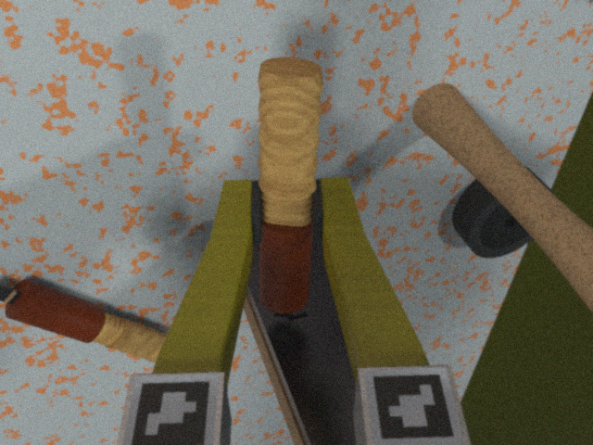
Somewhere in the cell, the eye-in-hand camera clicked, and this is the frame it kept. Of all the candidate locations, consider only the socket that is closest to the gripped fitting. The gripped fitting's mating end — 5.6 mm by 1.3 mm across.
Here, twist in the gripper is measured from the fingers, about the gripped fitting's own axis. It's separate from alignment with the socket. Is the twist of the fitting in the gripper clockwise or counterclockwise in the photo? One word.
clockwise
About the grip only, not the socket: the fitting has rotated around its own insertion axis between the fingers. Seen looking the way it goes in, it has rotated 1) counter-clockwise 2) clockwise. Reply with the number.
2
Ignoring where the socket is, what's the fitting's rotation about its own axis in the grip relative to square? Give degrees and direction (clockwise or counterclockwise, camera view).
9° clockwise
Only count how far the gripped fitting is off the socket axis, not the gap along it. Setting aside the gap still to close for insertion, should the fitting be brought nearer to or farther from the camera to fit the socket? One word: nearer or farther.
farther
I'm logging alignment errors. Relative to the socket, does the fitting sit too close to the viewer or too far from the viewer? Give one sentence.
It sits too close to the viewer.
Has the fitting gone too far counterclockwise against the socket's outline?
No
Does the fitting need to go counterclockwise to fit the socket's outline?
Yes
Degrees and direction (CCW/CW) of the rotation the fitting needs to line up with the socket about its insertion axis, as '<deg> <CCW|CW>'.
27 CCW
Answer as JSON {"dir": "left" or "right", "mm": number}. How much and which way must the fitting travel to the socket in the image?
{"dir": "right", "mm": 4.6}
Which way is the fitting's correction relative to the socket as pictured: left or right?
Right
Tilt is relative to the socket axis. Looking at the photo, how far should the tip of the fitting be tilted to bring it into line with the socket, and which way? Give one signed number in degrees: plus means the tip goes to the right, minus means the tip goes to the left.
2°
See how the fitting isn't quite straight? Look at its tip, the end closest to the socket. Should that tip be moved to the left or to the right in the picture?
Right
